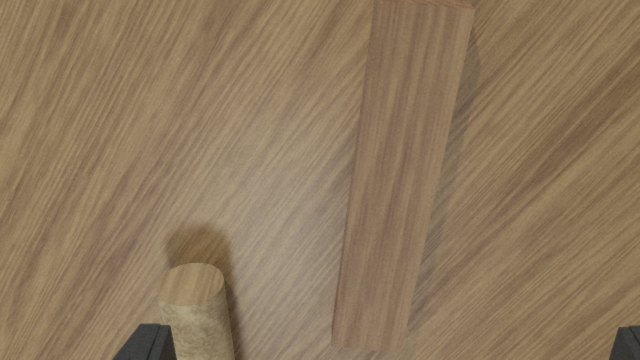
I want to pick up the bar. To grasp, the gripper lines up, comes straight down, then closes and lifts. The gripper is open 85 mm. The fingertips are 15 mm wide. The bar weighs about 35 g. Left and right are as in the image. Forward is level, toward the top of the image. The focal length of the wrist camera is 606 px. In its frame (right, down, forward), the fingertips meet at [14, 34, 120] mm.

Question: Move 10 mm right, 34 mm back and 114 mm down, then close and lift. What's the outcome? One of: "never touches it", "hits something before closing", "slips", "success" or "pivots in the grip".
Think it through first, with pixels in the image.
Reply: Open fingertips: [279, 196] and [499, 196]
Their height above the table: 7 mm
Way in: clear.
The fingers overlap it by 6 mm from their tips.
Width at the pads: 32 mm
Once gripped, the pads press on it about 5° from head-on.
Weight: about 35 g
Center of mass: [390, 197], 1 mm horizontally from the middle of where it's gripped
The pads can hold that.
Answer: success
